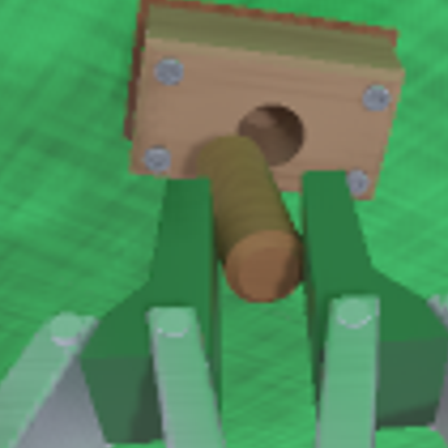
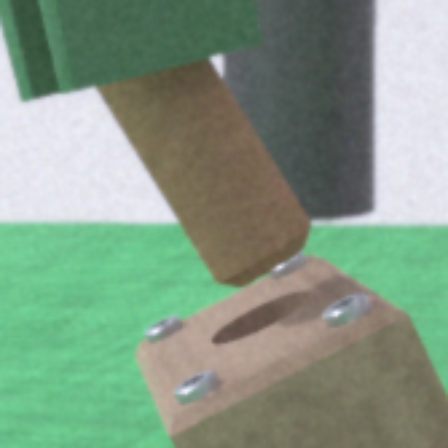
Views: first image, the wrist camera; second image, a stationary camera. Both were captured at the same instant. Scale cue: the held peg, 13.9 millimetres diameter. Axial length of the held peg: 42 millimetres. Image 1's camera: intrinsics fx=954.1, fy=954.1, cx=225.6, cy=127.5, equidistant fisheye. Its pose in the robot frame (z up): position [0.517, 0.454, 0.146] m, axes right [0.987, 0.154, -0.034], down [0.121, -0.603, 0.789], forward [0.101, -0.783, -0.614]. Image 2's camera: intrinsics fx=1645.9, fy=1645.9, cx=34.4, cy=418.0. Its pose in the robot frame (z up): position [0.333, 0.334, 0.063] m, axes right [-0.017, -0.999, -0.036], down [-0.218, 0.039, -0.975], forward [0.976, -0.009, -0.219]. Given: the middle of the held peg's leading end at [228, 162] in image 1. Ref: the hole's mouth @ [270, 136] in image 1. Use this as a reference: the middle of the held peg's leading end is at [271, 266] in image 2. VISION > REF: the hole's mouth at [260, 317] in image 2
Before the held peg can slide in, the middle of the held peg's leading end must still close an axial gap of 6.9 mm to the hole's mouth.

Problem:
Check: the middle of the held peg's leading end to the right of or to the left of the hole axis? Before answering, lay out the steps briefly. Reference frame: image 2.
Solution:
Tip at [271, 266], hole at [260, 317]
Gap along the axis ≈ 6.9 mm
Pushed straight in, it lands at [295, 314]
Its miss has a component of 32.9 px to the right
Scale that way ≈ 7.87 px/mm
Offset = 32.9 / 7.87 = 4.2 mm
So: right
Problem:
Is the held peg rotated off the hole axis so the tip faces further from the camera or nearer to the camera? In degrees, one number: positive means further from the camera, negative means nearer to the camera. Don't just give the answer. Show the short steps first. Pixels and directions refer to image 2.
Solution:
If it were straight, the held peg would be seen about 79° from end-on
It's seen about 85° from end-on
Its back end leans 85 - 79 = 6° further from the camera, so its tip points nearer to the camera
So: -6
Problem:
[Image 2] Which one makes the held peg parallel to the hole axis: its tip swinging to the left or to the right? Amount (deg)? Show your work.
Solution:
Tip at [271, 266]
20 mm back along its center line: [187, 130]
If it were straight, that would be at [200, 123]
The difference has a component of 14.7 px to the left
At about 8.21 px/mm, that's 14.7 / 8.21 = 1.8 mm
Its back end leans asin(1.8 / 20) = 5° that way, so its tip points to the right
So: left, 5°
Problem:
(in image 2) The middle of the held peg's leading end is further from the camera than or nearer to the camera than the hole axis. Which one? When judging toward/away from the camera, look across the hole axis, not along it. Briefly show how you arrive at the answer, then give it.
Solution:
Image 2: tip at [271, 266], hole at [260, 317]
Image 1: tip at [228, 162], hole at [270, 136]
Let g be the gap along the axis, d the offset away from image 2's camera, and s the offset to the right in image 2
s ≈ 4.2 mm
In image 2 it looks 5.0 mm out along the axis: 0.98 g + 0.21 d = 5.0
In image 1 it looks -9.1 mm across the axis (right is positive): 0.92 d - 0.39 s = -9.1
Solving: g = 6.8 mm, d = -8.1 mm
So: nearer
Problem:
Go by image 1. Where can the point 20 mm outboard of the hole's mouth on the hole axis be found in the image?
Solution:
[278, 185]
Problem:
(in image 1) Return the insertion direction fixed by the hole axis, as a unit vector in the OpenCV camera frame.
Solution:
[-0.04, -0.45, 0.89]
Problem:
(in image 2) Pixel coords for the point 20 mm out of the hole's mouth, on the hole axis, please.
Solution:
[192, 181]
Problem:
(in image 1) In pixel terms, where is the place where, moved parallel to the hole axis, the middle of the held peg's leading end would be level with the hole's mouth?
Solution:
[227, 146]
